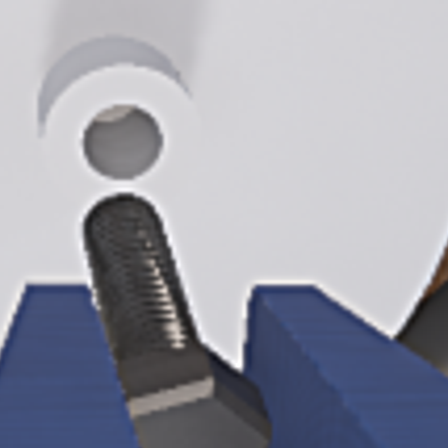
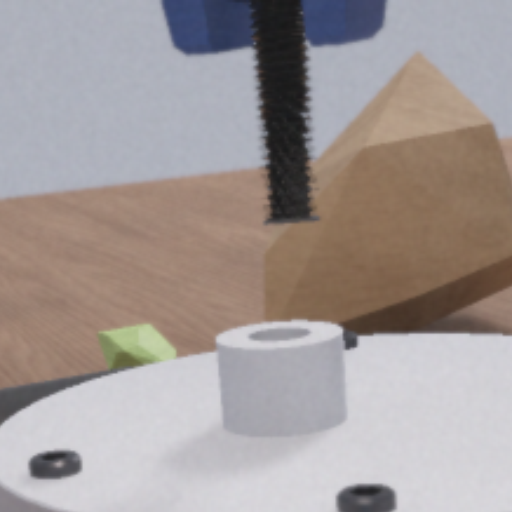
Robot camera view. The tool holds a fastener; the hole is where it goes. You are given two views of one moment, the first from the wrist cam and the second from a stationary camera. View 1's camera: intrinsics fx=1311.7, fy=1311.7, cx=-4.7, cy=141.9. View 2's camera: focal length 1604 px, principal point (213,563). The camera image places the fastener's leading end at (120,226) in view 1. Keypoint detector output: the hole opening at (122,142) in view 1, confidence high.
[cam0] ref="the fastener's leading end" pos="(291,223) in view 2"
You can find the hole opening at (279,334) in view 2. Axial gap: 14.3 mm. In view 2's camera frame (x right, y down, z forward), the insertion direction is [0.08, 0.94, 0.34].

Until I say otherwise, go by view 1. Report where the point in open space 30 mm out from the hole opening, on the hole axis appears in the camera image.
(159,258)
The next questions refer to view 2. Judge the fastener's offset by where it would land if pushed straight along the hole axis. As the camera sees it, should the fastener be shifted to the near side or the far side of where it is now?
the near side
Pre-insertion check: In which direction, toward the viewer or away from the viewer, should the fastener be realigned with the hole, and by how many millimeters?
Toward the viewer, 3 mm
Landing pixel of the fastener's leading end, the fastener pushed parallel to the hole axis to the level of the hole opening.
(298,328)
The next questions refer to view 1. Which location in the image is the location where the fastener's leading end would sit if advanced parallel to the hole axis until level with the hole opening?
(107,174)
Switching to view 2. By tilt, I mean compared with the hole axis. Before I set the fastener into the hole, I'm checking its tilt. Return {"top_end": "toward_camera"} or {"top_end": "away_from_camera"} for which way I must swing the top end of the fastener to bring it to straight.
{"top_end": "toward_camera"}
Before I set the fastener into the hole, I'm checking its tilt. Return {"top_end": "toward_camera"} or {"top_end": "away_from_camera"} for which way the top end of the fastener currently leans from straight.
{"top_end": "away_from_camera"}
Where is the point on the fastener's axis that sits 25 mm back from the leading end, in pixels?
(279,28)
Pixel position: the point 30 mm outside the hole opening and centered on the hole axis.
(263,105)
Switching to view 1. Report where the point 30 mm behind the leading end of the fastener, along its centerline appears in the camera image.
(174,421)
